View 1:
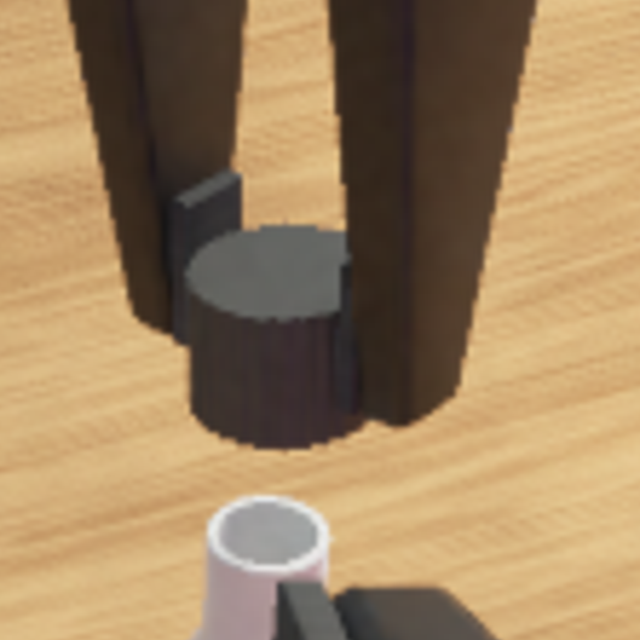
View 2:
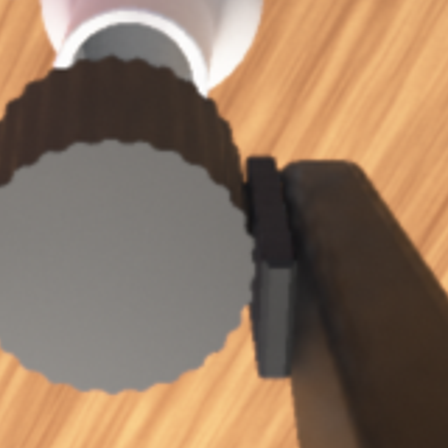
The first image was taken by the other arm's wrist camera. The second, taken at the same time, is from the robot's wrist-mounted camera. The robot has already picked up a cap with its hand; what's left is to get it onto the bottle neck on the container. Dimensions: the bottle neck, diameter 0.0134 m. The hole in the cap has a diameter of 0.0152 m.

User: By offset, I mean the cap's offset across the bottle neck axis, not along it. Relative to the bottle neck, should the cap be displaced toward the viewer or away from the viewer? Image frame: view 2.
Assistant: Toward the viewer
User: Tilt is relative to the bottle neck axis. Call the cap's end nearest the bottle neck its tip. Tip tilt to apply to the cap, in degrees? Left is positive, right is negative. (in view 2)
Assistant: -6°
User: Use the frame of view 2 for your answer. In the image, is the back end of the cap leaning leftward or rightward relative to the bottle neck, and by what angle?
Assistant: Rightward, 6°
